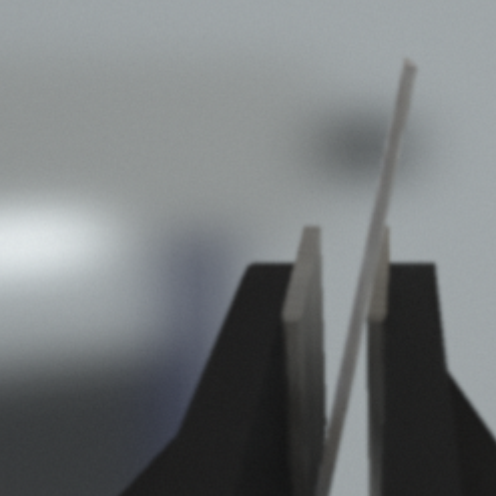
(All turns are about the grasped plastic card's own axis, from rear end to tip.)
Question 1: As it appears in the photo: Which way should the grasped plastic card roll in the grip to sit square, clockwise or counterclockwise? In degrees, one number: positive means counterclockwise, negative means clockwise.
+12

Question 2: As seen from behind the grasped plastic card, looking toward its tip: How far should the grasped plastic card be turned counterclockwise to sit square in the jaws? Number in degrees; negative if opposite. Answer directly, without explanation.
+12

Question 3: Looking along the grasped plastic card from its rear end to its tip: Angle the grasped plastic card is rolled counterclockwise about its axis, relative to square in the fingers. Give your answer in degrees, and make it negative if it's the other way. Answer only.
-12

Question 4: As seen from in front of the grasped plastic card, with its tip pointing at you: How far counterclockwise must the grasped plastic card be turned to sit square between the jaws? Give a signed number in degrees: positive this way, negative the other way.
-12
